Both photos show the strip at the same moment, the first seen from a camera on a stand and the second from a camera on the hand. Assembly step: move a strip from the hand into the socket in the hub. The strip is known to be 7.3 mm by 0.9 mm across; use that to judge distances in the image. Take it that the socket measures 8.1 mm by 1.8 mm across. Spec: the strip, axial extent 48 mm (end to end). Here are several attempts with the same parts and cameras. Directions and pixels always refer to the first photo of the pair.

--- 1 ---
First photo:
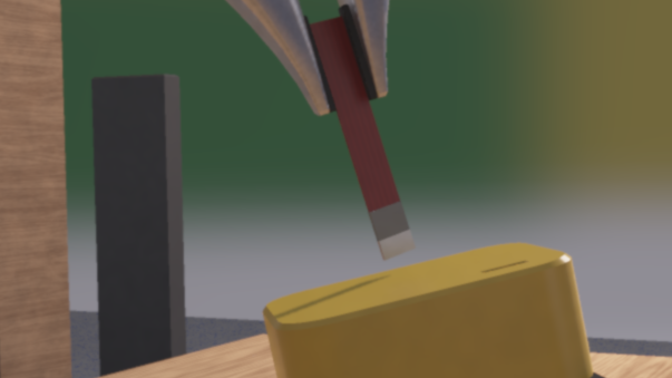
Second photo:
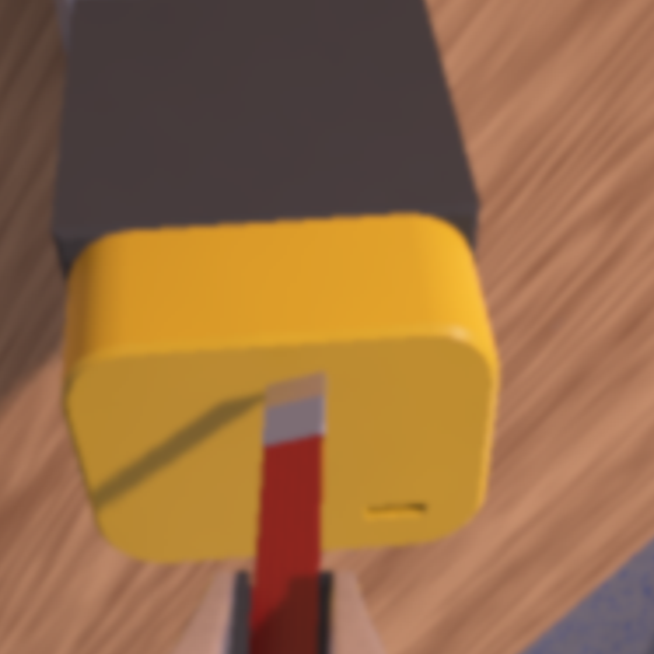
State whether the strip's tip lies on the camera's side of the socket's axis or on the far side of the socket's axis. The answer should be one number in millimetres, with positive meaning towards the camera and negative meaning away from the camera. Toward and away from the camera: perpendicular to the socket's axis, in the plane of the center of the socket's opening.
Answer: -24.0
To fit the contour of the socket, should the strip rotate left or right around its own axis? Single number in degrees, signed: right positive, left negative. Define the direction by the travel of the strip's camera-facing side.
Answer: -17
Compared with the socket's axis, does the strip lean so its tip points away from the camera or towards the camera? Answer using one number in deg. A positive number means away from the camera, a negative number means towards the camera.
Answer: 2
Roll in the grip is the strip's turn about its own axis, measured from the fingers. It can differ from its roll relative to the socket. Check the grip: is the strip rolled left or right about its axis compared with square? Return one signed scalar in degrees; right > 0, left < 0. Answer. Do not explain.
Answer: 17
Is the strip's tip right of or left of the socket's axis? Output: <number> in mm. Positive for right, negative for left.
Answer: -19.0
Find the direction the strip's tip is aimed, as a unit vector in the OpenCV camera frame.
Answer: [0.28, 0.95, 0.14]

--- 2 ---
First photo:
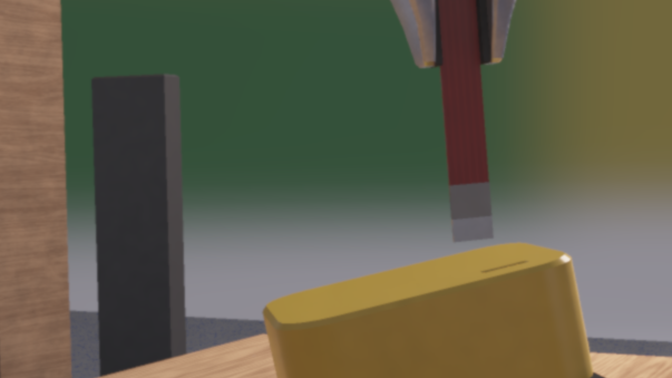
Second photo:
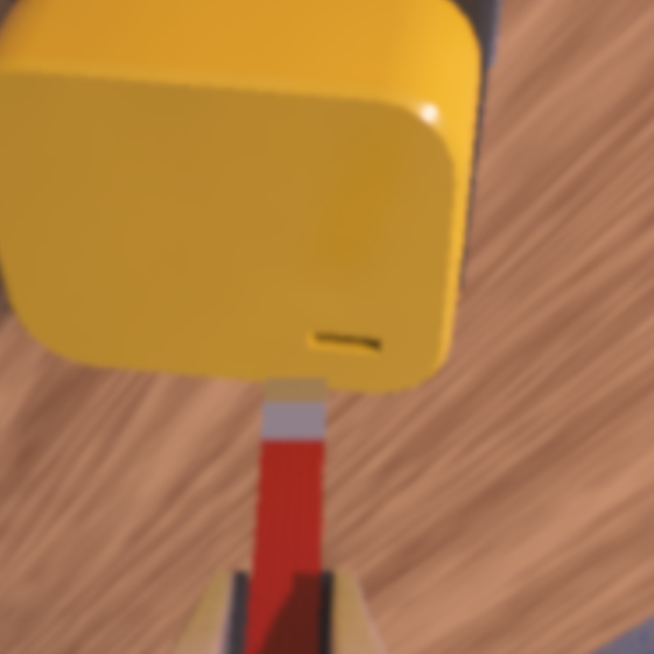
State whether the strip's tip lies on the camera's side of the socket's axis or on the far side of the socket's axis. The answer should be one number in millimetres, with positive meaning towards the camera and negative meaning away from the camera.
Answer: 2.4
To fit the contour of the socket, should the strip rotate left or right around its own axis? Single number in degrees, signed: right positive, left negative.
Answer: -1
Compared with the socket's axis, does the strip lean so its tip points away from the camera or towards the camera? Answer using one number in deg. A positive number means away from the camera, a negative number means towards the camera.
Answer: -2
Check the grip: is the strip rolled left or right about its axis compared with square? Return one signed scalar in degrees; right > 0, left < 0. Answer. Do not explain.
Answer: 0
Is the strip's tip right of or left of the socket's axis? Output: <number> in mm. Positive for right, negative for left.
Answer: -4.6
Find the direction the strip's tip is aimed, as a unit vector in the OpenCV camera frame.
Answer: [0.07, 0.99, 0.07]

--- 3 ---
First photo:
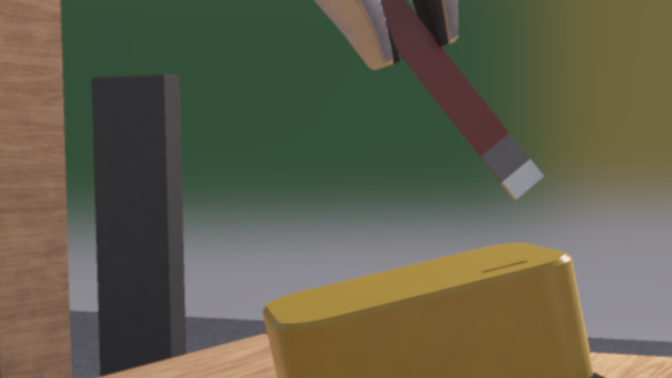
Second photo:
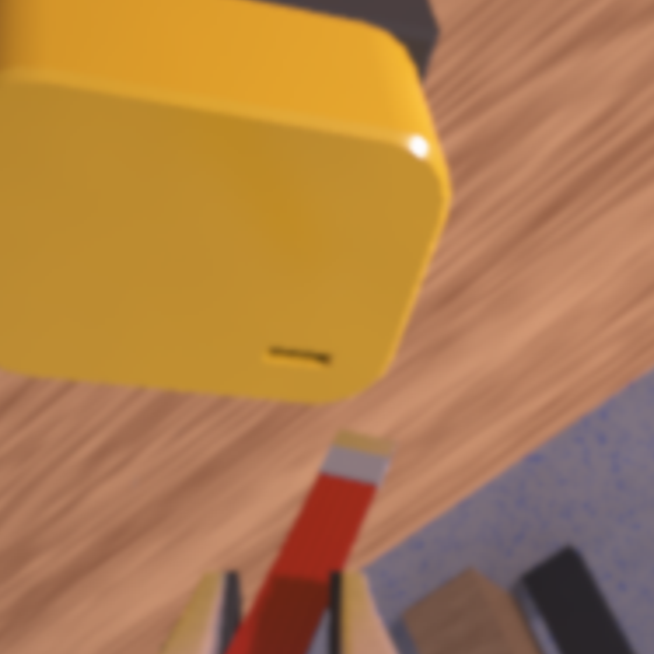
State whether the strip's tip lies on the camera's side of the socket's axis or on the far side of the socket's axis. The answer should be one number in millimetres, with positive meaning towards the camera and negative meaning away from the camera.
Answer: -1.8
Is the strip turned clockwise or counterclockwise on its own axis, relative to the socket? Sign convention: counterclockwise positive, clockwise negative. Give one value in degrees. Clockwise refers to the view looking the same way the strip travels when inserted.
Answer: 11
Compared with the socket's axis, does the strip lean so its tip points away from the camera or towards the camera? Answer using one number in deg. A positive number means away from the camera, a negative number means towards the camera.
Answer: -1
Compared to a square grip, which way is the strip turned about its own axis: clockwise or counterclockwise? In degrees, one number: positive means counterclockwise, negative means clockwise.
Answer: -6
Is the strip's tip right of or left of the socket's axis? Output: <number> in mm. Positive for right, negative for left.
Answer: 7.1
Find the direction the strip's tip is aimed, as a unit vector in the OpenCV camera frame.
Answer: [0.62, 0.78, 0.07]

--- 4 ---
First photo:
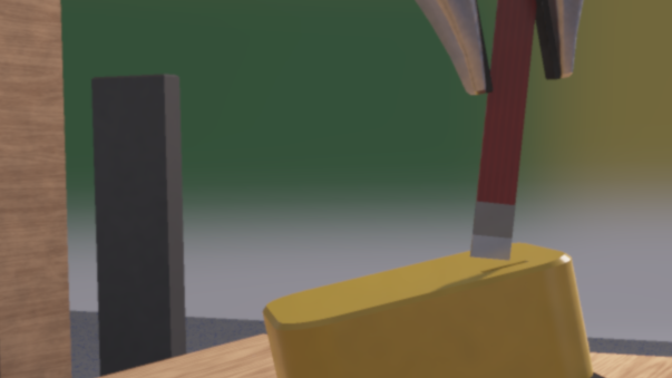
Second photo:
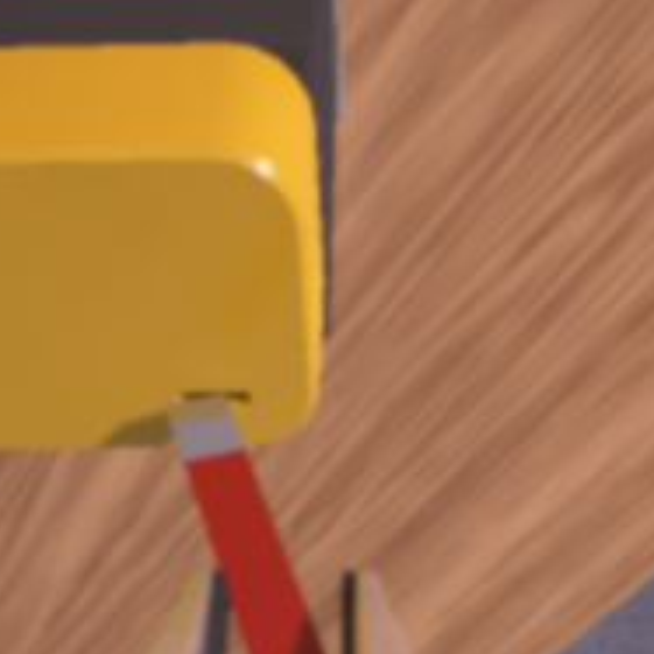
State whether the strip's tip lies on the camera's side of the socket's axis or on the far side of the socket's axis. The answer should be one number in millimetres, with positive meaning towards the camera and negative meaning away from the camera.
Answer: -0.6
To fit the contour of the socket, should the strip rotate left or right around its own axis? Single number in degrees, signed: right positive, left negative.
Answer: 1
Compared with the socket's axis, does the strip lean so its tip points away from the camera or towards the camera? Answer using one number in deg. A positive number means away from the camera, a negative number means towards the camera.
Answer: -6
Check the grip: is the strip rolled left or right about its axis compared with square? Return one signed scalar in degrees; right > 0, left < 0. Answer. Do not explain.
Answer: 0
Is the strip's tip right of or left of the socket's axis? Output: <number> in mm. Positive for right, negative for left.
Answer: -2.3
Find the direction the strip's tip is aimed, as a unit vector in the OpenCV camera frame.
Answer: [-0.11, 0.99, 0.00]

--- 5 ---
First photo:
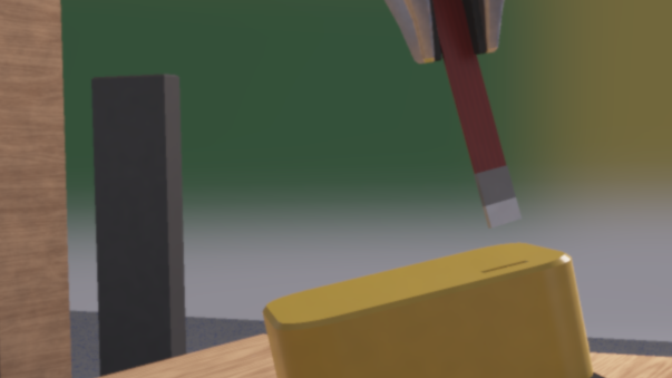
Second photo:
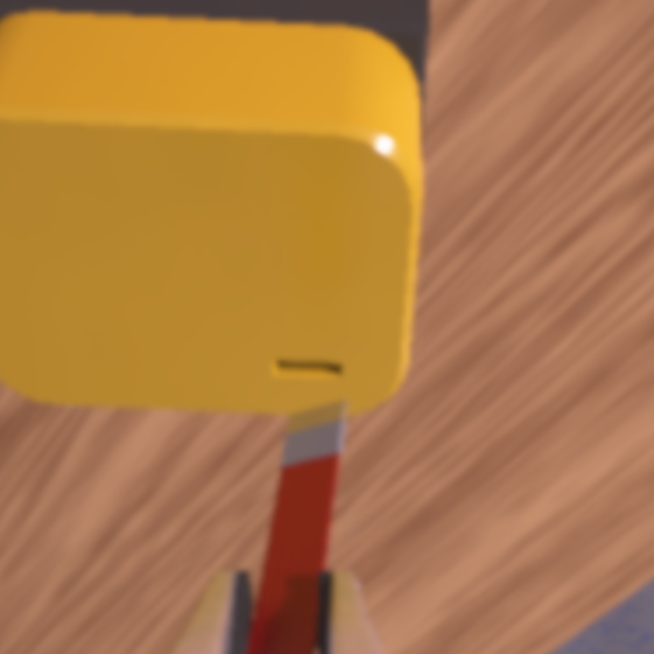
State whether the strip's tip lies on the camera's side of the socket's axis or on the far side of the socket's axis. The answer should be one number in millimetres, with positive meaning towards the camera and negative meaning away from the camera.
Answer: -0.5
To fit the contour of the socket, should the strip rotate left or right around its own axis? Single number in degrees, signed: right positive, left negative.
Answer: -23
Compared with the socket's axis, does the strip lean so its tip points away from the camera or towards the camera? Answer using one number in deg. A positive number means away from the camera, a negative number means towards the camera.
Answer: -4
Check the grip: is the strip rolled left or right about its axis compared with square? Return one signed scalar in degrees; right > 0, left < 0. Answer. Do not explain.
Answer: 21
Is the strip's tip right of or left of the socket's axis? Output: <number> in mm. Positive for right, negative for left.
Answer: 1.6
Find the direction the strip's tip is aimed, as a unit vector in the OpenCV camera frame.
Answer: [0.26, 0.96, 0.03]

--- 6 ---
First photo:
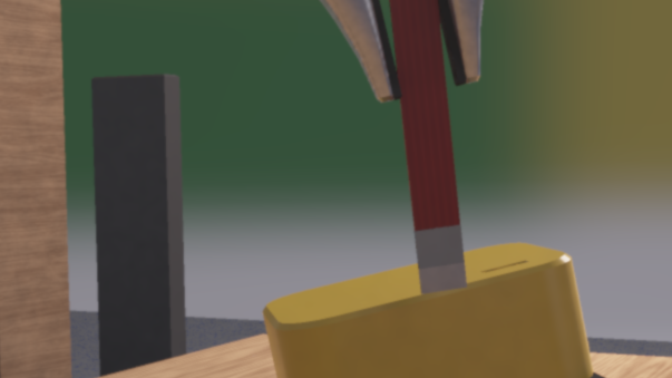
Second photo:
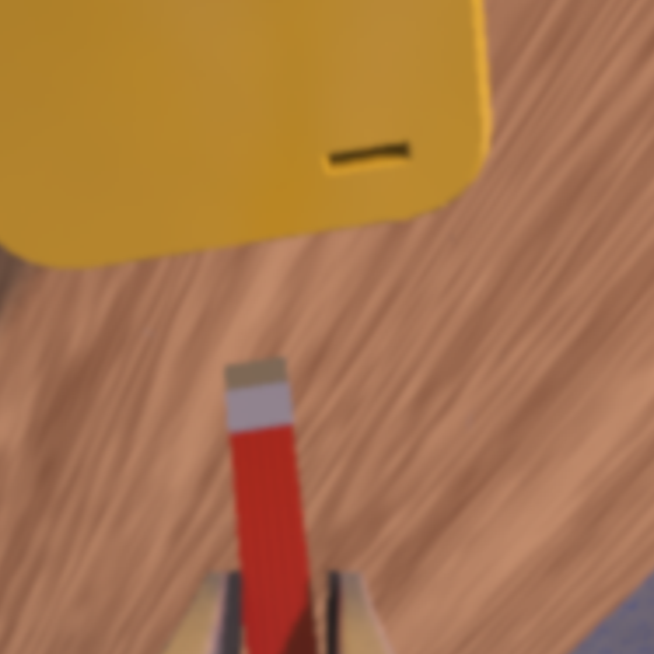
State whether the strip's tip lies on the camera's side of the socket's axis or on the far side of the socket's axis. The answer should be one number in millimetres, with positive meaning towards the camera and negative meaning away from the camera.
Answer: 25.5
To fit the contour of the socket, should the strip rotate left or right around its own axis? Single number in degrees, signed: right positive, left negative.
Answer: 4
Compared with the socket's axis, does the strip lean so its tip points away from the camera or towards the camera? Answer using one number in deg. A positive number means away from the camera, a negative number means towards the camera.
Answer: 4
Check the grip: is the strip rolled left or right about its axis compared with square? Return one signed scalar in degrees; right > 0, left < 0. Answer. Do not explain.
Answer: 5
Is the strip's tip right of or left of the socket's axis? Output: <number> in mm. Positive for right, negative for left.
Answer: -10.7
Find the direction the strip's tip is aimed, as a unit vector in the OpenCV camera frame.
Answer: [0.09, 0.98, 0.18]
